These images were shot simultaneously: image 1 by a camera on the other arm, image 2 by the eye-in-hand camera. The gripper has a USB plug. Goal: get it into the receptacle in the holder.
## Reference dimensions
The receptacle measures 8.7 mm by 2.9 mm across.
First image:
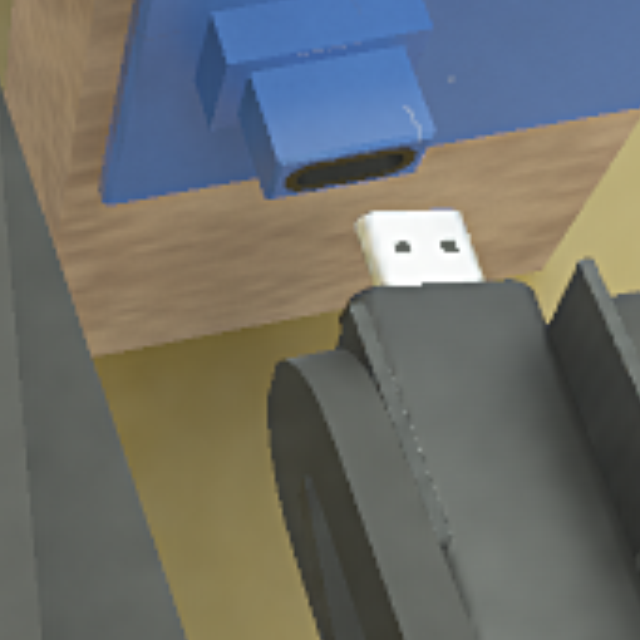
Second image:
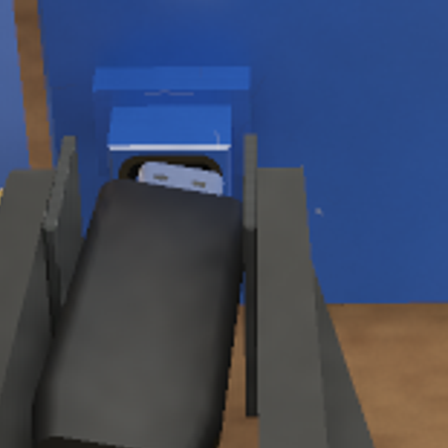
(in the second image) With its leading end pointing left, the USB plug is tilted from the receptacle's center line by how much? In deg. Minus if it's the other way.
-4
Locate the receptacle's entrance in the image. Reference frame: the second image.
(170, 174)
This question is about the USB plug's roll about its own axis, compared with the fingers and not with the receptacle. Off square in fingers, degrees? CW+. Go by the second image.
+10°
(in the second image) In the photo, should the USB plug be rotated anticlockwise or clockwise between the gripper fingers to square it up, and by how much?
It should be rotated 10° anticlockwise between the fingers.
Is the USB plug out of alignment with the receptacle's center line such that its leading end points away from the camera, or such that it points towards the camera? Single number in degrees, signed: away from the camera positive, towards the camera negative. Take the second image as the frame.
7
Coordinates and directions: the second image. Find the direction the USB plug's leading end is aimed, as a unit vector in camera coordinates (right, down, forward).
[0.06, -0.46, 0.89]
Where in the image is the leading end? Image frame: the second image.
(181, 177)
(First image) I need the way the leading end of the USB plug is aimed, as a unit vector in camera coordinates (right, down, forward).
[-0.14, -0.77, 0.62]
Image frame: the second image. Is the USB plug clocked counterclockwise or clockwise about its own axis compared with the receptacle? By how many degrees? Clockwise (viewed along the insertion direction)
9 degrees clockwise
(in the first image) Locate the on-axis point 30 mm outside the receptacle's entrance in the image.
(481, 547)
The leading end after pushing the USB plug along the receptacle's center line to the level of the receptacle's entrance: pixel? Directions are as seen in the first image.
(379, 141)
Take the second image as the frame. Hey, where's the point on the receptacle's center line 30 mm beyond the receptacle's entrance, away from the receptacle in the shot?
(156, 363)
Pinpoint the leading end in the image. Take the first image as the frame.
(406, 218)
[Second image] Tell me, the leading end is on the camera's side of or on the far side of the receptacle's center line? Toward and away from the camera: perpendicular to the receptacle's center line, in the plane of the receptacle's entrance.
Camera's side
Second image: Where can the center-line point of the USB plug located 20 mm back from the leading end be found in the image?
(158, 278)
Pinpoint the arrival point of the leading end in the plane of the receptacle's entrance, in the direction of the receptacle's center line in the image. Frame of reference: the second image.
(183, 141)
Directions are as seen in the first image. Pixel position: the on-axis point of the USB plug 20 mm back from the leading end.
(490, 465)
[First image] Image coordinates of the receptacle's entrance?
(350, 169)
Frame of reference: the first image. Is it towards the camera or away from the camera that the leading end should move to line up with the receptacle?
Away
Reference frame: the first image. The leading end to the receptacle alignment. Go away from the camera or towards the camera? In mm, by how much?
3.3 mm away
